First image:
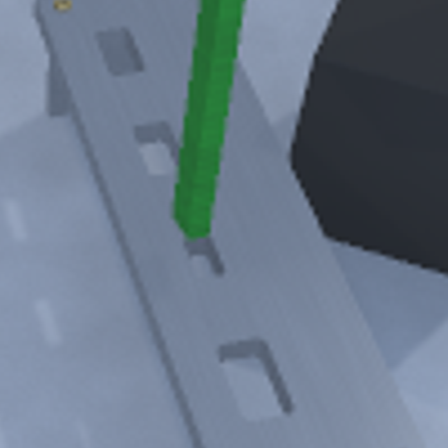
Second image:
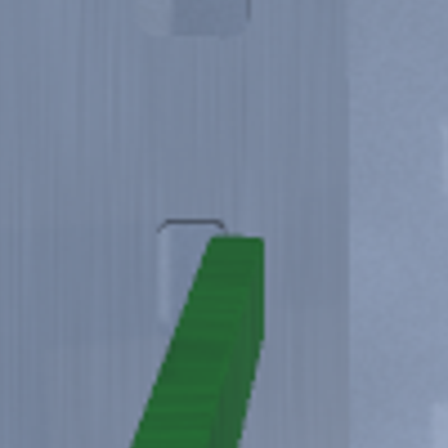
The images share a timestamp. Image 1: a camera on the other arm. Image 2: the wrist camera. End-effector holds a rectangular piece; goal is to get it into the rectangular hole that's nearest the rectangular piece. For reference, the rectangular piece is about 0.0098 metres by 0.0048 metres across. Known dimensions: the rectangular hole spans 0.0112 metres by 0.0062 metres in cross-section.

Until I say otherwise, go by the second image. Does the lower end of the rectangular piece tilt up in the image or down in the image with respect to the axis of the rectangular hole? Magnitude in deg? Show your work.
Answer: Lower end at (236, 289)
30 mm back along its center line: (211, 373)
If it were straight, that would be at (248, 268)
The difference has a component of 104.6 px down in the image
At about 12.88 px/mm, that's 104.6 / 12.88 = 8.1 mm
Its top leans asin(8.1 / 30) = 16° that way, so its lower end points up in the image
=> Up, 16 deg
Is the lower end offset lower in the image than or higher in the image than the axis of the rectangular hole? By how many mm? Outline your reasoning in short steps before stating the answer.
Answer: Lower end at (236, 289), rectangular hole at (192, 278)
Gap along the axis ≈ 8.9 mm
Pushed straight in, it lands at (233, 295)
Its miss has a component of 16.1 px down in the image
Scale that way ≈ 10.74 px/mm
Offset = 16.1 / 10.74 = 1.5 mm
=> Lower, 1.5 mm
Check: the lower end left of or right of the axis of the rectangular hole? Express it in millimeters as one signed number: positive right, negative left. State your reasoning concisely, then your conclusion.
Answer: Lower end at (236, 289), rectangular hole at (192, 278)
Gap along the axis ≈ 8.9 mm
Pushed straight in, it lands at (233, 295)
Its miss has a component of 40.3 px right
Scale that way ≈ 10.78 px/mm
Offset = 40.3 / 10.78 = 3.7 mm
=> 3.7
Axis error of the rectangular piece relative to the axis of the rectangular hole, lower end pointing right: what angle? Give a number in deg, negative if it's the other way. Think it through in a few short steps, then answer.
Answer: Lower end at (236, 289)
30 mm back along its center line: (211, 373)
If it were straight, that would be at (248, 268)
The difference has a component of 36.2 px left
At about 12.91 px/mm, that's 36.2 / 12.91 = 2.8 mm
Its top leans asin(2.8 / 30) = 5° that way, so its lower end points right
=> 5
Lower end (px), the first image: (190, 225)
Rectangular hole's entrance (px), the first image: (204, 256)
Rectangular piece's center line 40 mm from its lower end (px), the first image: (216, 38)
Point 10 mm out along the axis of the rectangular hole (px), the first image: (210, 224)
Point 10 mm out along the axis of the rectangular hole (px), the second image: (194, 272)
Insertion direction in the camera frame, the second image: [-0.10, 0.08, 0.99]
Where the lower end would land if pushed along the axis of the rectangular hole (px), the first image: (185, 254)
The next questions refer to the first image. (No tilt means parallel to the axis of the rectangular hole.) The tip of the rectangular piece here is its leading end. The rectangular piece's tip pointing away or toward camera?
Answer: toward
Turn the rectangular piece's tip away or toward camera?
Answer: away
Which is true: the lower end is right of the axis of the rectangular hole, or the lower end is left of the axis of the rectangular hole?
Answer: Left
